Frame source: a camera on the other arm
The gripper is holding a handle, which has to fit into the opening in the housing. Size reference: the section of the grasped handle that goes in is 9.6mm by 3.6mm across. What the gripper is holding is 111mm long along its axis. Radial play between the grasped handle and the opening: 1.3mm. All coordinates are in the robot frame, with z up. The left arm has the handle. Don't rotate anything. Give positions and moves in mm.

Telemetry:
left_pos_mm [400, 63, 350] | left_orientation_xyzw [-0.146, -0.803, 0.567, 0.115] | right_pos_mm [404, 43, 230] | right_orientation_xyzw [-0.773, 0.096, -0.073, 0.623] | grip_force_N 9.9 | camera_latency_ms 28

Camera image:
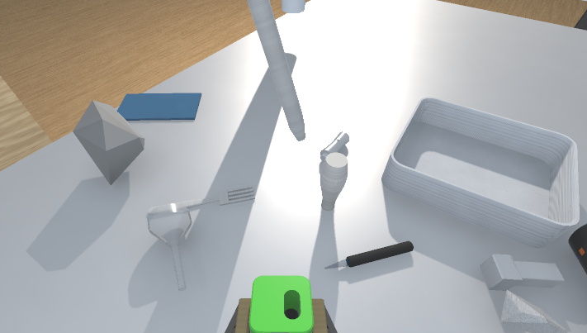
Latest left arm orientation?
[-0.146, -0.803, 0.567, 0.115]
